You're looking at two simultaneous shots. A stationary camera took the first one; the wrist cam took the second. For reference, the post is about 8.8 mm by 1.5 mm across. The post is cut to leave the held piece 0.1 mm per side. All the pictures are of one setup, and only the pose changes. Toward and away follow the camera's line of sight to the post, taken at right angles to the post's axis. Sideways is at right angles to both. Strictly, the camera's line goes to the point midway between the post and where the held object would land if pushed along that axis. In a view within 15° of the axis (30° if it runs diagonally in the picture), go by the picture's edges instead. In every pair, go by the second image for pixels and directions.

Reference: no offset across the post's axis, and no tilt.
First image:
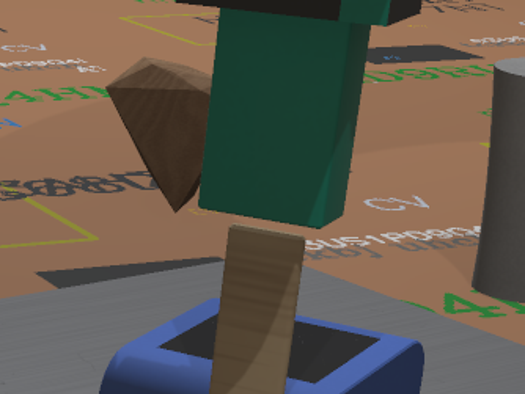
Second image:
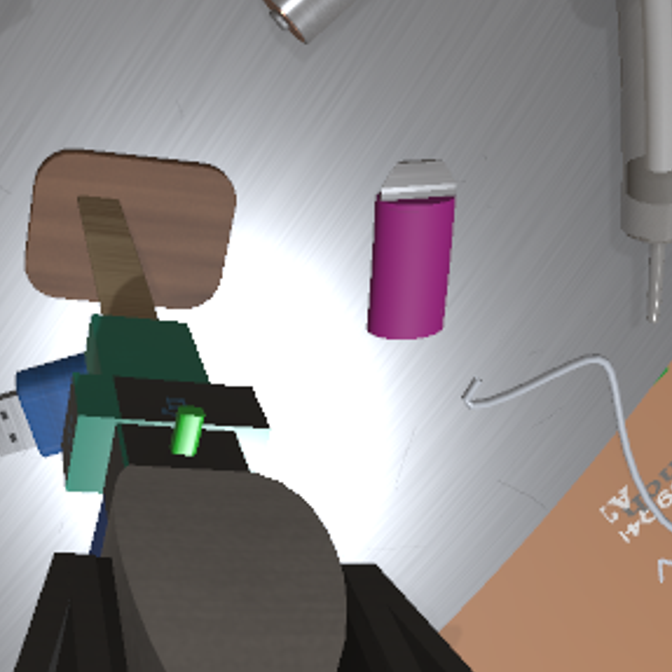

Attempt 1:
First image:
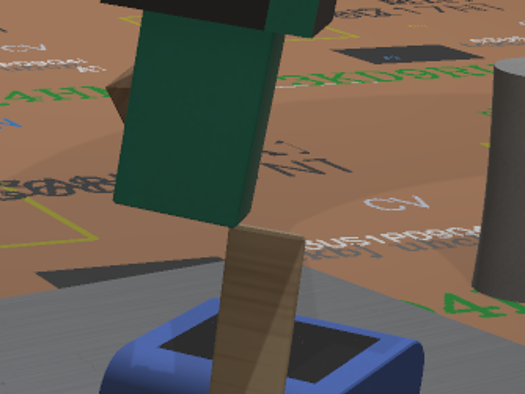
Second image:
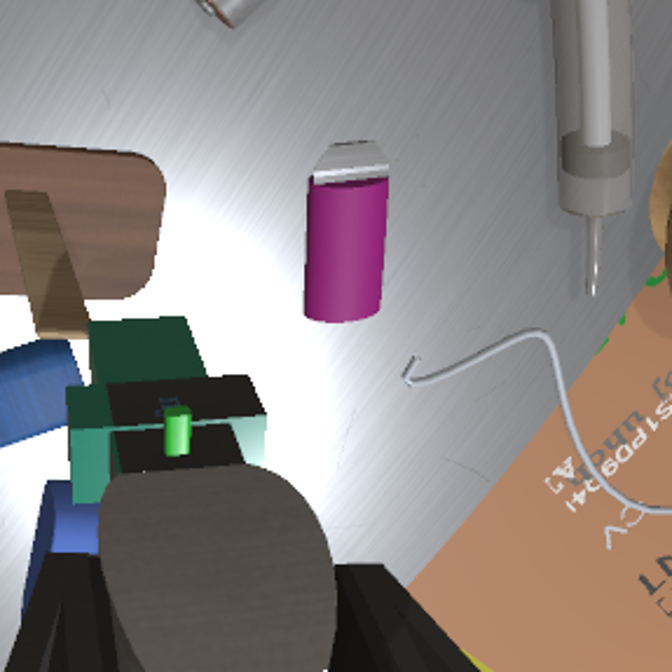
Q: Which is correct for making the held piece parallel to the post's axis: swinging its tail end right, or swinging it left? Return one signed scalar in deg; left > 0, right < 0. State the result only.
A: -4
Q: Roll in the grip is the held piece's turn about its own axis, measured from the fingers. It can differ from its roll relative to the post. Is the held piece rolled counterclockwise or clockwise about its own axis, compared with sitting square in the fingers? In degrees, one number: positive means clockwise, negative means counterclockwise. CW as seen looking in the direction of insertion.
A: -10
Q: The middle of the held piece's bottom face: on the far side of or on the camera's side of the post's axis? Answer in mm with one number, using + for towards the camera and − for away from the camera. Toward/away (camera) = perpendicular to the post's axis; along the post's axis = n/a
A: -4.0
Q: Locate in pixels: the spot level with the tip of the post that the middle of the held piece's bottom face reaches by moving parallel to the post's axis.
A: (135, 336)

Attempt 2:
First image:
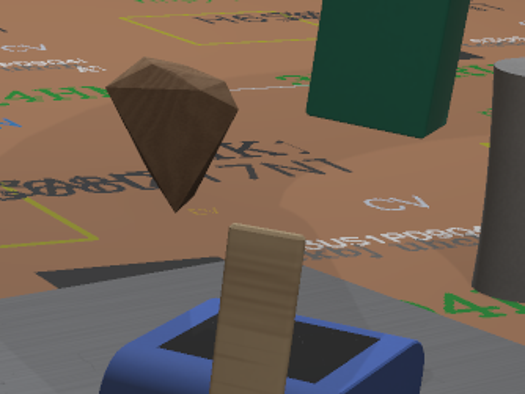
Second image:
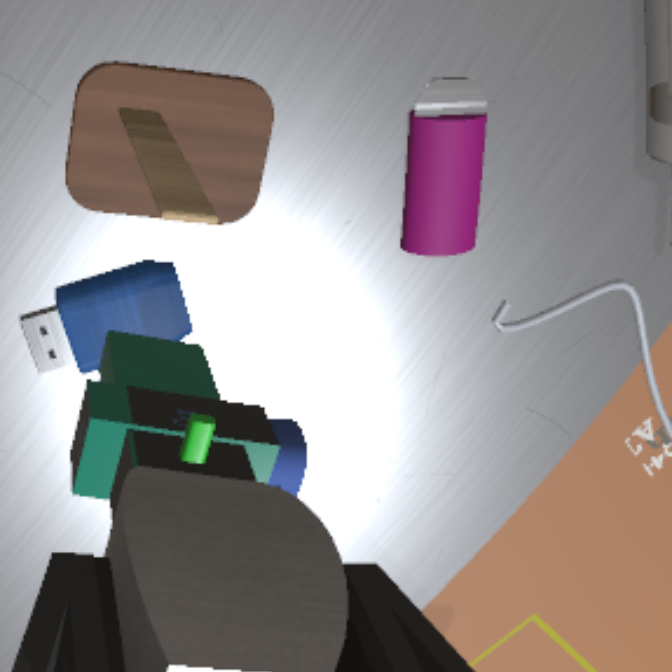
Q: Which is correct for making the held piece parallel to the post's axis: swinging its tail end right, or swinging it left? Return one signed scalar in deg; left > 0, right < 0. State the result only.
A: 0
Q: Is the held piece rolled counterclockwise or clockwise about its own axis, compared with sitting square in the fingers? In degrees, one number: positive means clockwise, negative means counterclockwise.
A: 4
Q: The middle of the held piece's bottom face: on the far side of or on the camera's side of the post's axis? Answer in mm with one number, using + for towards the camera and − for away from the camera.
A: -14.7
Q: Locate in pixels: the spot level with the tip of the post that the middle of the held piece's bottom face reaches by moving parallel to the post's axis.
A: (142, 328)

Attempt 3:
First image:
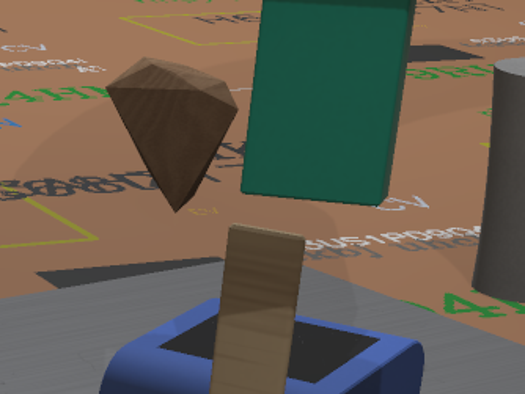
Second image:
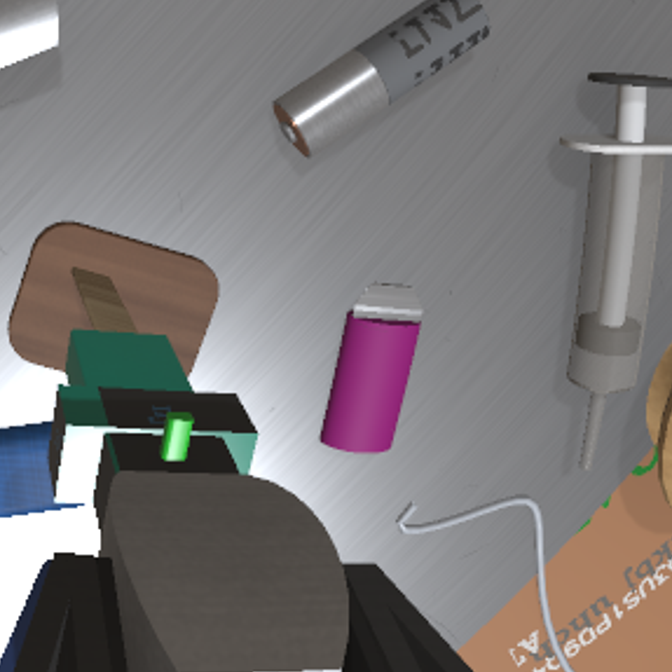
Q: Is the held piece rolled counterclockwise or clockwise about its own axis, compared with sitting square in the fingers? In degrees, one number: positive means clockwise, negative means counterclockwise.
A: 0
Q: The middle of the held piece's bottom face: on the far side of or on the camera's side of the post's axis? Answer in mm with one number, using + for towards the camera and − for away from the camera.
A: 8.1
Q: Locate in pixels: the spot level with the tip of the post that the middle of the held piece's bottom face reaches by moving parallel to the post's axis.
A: (110, 339)
